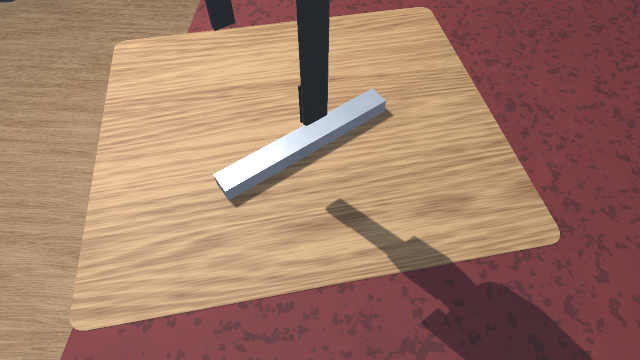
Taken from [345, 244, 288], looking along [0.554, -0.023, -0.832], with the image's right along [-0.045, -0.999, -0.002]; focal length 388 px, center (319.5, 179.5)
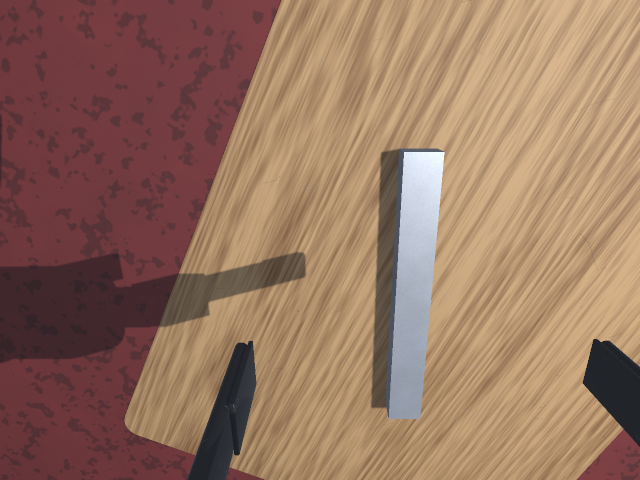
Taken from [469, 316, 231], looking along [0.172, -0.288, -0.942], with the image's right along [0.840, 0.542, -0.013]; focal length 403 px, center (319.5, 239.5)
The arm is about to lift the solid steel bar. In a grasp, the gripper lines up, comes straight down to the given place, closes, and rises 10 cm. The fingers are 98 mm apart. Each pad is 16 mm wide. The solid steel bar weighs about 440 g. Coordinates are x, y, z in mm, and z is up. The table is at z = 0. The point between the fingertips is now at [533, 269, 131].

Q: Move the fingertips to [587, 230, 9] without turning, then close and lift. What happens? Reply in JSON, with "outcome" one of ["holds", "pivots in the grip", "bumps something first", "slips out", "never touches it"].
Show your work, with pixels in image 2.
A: Open fingertips: [330, 324] and [485, 323]
Their height above the table: 9 mm
Way in: clear.
The fingers overlap it by 6 mm from their tips.
Width at the pads: 20 mm
Once gripped, the pads press on it head-on.
Weight: about 440 g
Center of mass: [410, 296], 19 mm horizontally from the middle of where it's gripped
The pads can hold that.
Answer: {"outcome": "holds"}
